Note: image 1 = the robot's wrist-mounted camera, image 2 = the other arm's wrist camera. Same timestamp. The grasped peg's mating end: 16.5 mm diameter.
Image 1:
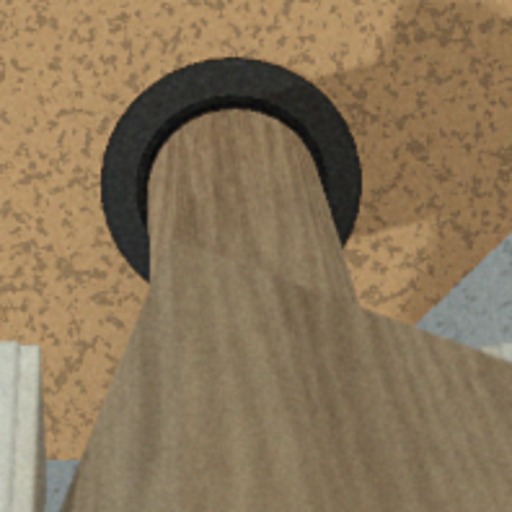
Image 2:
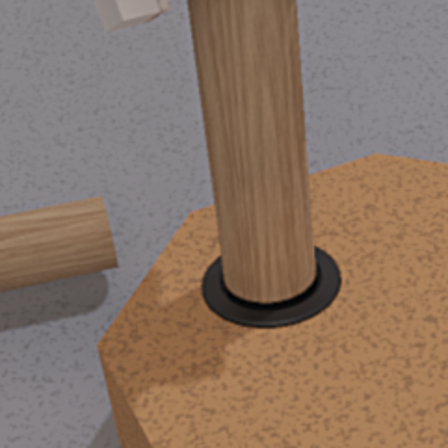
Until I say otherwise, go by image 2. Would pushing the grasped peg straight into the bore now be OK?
Yes. It's lined up and straight, so push it straight in.
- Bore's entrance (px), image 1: [231, 188]
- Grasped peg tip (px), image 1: [233, 192]
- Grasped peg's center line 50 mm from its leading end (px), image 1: [269, 405]
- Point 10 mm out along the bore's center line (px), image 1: [237, 221]
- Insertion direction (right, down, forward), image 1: [0.00, -0.24, 0.97]
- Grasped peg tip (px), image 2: [269, 272]
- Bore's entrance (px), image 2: [271, 278]
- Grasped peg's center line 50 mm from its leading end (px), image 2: [242, 11]
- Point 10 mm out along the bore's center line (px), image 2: [266, 233]
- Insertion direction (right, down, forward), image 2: [0.05, 0.71, 0.70]
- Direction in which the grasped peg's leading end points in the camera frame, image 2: [0.05, 0.71, 0.70]
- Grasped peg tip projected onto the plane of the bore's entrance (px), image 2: [270, 278]
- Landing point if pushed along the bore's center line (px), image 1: [233, 188]
